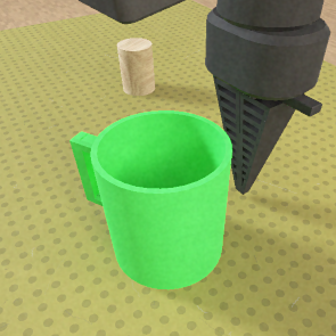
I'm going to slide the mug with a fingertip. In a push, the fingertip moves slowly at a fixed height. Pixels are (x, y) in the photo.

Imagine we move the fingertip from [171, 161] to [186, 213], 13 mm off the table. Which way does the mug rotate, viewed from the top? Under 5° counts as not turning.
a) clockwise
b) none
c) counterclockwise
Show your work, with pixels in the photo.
In the photo, it goes mostly down.
The center of mass is at [158, 205]. Projected to the push's height, it's at [160, 229].
The push's line passes right of the center of mass.
Pushing down, right of the center of mass, turns it clockwise.
Answer: a
